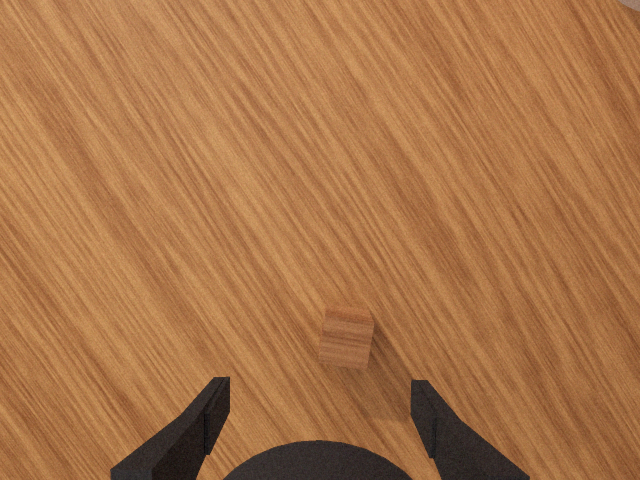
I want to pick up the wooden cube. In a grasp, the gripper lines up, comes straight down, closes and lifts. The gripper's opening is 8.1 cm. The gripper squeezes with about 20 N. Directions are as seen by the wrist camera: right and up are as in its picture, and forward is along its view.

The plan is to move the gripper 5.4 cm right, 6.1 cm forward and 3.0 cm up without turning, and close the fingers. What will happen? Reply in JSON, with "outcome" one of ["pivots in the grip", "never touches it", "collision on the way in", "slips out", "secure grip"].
{"outcome": "collision on the way in"}

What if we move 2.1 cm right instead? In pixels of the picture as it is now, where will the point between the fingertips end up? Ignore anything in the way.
[366, 395]

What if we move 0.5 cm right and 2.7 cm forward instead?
[330, 373]

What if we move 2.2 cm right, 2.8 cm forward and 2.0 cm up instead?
[362, 334]

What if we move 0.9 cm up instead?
[320, 374]

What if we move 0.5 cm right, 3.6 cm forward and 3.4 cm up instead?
[329, 305]

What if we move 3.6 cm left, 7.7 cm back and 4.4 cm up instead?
[173, 348]

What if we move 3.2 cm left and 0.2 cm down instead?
[249, 398]
